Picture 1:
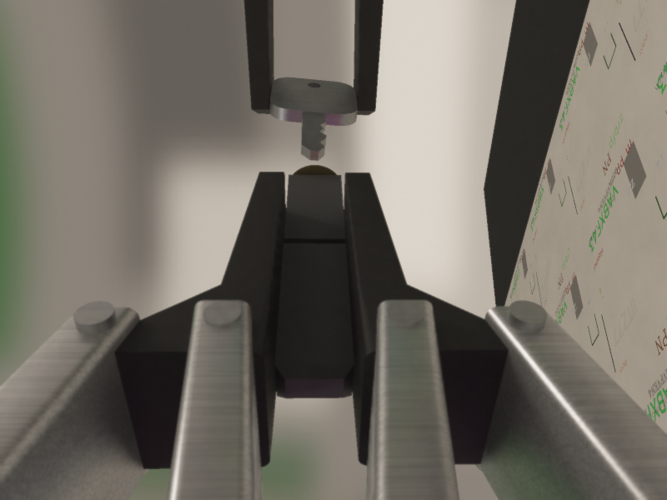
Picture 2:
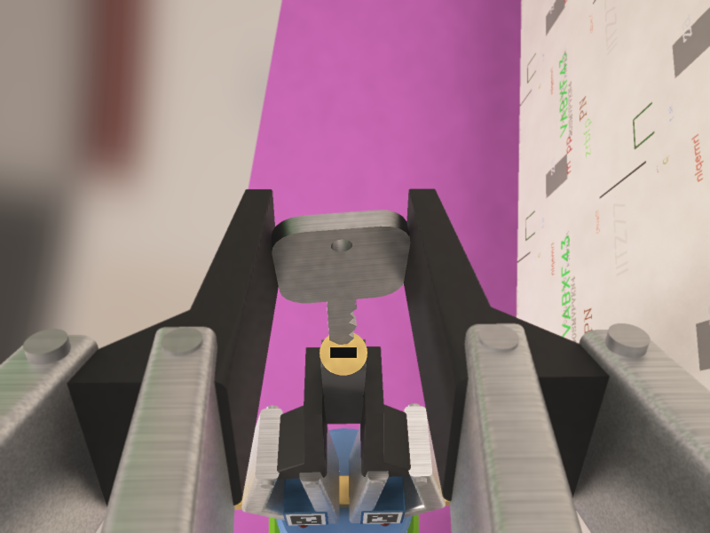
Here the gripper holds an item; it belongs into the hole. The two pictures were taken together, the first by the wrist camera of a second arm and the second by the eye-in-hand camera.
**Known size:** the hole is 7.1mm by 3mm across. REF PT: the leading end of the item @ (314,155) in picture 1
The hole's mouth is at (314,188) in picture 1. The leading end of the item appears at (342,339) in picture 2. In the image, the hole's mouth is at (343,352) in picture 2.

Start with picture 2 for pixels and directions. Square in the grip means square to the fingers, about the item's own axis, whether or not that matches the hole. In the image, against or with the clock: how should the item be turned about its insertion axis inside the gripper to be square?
with the clock
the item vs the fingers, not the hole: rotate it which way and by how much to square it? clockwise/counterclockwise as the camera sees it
clockwise, 5°
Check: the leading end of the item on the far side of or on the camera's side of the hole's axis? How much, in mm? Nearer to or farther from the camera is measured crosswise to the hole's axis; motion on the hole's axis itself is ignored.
camera's side, 1.6 mm
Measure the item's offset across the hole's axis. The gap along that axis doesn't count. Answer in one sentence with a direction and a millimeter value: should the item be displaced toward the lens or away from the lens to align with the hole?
It should be displaced 1.6 mm away from the lens.
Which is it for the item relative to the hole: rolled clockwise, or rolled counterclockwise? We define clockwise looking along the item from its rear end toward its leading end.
counterclockwise
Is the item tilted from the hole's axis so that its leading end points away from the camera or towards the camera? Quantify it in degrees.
towards, 2°
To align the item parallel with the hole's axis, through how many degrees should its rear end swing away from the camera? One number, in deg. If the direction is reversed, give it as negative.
-2
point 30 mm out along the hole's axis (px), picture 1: (315,129)
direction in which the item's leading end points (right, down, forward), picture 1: [0.04, 0.60, -0.80]
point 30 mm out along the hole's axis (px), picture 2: (343,301)
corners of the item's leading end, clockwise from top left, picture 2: (338,335), (346,334), (347,344), (339,344)
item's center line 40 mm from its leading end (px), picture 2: (341,248)
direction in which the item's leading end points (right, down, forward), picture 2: [-0.02, 0.54, 0.84]
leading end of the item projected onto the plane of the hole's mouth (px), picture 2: (343,358)
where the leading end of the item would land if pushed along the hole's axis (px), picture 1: (314,182)
